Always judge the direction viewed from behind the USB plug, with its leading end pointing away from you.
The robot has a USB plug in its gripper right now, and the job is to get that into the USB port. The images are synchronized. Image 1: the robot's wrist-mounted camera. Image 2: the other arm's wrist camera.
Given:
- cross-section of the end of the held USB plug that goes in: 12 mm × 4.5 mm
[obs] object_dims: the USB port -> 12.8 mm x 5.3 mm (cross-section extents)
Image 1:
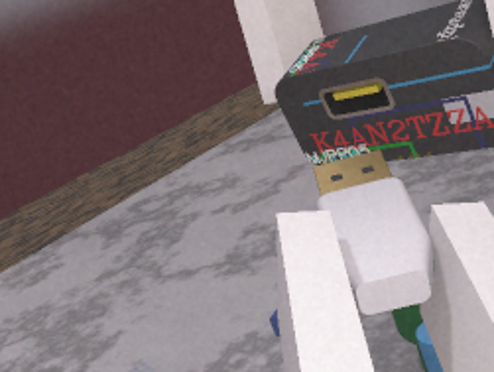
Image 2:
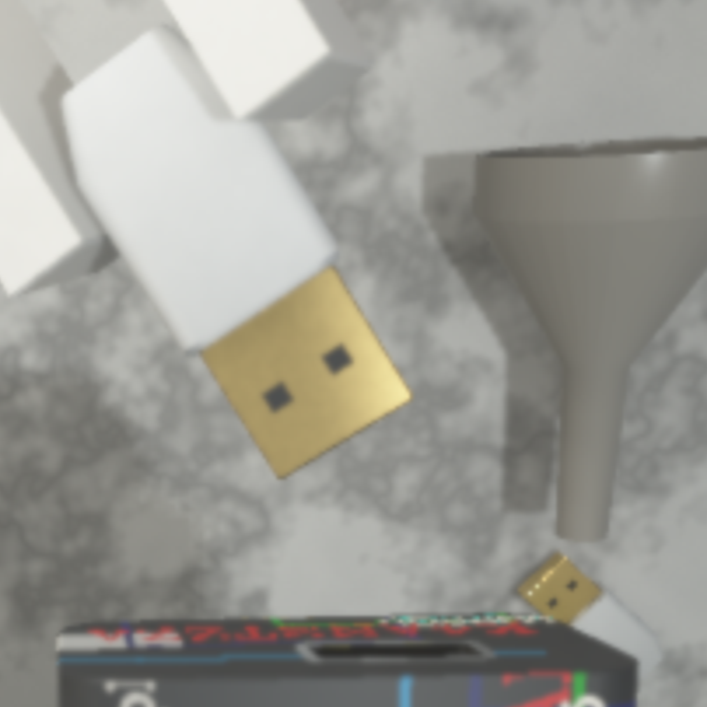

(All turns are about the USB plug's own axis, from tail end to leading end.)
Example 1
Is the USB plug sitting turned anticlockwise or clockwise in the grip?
anticlockwise
